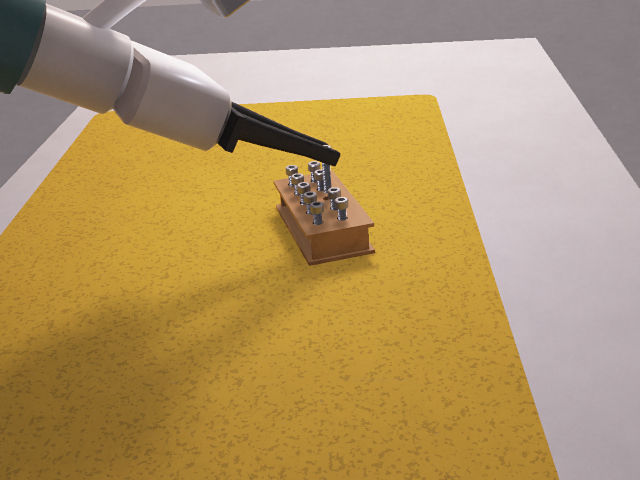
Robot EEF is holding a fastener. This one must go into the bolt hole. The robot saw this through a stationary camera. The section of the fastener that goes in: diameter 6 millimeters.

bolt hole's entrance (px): (328, 198)
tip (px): (327, 192)
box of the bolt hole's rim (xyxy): [323, 196, 333, 200]
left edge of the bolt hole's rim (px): (322, 198)
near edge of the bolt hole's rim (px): (328, 200)
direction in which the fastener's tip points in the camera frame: [0.06, 0.88, 0.47]
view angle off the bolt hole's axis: 65 degrees
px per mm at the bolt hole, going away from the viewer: 0.6
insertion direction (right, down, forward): [0.06, 0.88, 0.46]
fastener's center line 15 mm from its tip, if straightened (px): (326, 172)
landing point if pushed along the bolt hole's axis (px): (328, 198)
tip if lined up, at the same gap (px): (327, 191)
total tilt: 0 degrees
